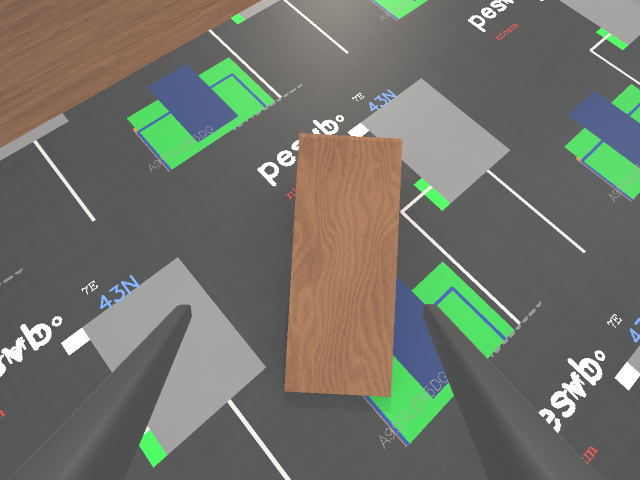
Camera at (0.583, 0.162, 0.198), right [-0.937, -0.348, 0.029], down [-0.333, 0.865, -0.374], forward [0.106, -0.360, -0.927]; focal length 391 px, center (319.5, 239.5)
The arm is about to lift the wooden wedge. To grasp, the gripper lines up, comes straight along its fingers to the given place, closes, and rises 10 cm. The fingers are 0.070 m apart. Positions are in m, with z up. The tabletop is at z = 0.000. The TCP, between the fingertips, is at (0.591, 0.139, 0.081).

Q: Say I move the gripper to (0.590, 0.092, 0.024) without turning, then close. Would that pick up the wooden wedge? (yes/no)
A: yes

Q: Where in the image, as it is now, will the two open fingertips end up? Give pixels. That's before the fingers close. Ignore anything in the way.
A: (273, 245) and (418, 246)

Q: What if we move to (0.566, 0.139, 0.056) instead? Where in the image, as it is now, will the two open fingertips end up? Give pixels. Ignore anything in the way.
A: (276, 350) and (473, 350)

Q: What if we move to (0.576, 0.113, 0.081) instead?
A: (273, 252) and (490, 253)

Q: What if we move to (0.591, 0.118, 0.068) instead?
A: (230, 261) and (428, 261)

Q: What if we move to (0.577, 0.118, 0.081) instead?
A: (262, 264) and (482, 265)
